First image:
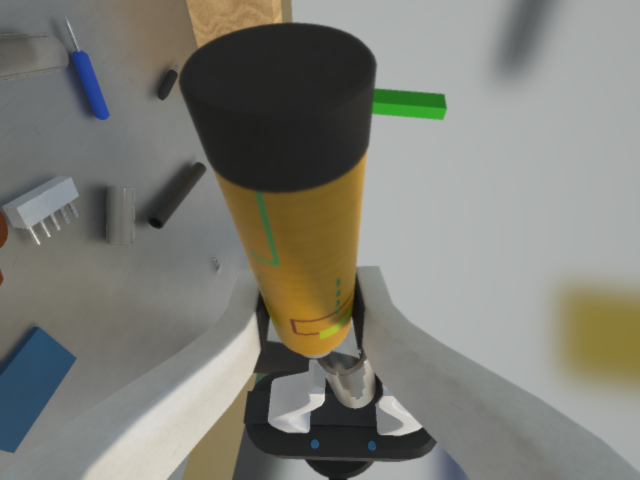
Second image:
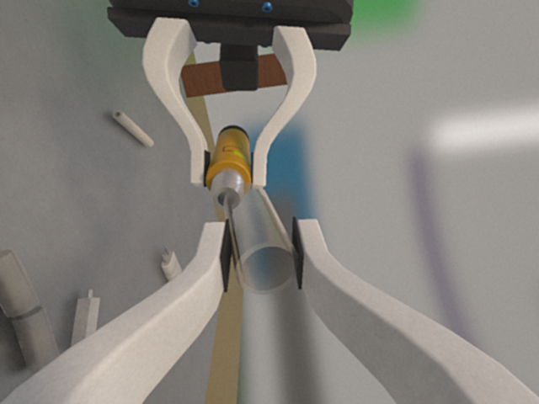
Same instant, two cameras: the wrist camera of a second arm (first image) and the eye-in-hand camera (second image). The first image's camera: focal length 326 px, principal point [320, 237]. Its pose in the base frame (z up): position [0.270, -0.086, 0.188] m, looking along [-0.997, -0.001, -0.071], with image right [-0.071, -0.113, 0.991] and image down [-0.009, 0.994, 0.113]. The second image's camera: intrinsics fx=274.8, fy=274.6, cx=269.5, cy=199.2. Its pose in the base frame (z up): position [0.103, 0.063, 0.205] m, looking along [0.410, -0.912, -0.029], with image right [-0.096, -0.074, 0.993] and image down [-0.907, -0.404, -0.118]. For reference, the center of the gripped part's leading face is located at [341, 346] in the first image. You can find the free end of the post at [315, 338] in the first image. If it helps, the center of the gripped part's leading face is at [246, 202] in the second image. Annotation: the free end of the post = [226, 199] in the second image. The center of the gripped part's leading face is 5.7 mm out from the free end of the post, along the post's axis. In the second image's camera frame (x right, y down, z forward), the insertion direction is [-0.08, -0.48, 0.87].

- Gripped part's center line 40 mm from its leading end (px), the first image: [353, 381]
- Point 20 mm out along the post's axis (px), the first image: [318, 357]
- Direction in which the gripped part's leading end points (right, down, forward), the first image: [-0.18, -0.64, -0.75]
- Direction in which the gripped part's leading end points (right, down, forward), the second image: [-0.22, -0.42, 0.88]
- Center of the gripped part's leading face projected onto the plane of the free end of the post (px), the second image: [246, 196]
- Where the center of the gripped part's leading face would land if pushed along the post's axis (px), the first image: [341, 341]
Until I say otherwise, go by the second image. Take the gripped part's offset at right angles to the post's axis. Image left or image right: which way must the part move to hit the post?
Image left
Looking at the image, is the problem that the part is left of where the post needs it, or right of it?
It's right of it.
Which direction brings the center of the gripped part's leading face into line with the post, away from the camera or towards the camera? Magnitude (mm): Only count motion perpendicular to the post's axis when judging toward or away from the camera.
Away, 1.8 mm
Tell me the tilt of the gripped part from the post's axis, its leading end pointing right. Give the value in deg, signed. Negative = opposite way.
-7.8
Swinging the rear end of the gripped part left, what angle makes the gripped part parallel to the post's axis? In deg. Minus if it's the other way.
7.8
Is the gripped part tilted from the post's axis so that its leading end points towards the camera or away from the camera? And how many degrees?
Away, 3.8 degrees
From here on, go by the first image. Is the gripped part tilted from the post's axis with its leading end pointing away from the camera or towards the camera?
Away
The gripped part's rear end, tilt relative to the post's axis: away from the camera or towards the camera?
Towards
